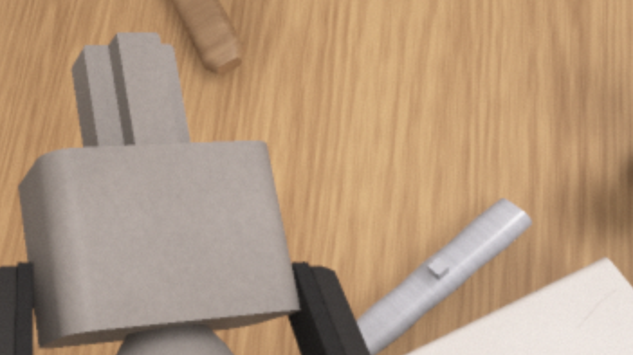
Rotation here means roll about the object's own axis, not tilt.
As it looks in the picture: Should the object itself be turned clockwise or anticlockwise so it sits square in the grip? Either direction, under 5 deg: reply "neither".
Anticlockwise

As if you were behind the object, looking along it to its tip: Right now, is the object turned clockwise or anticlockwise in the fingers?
Clockwise

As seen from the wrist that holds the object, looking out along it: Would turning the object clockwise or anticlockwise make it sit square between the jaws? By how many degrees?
Anticlockwise, 13 deg
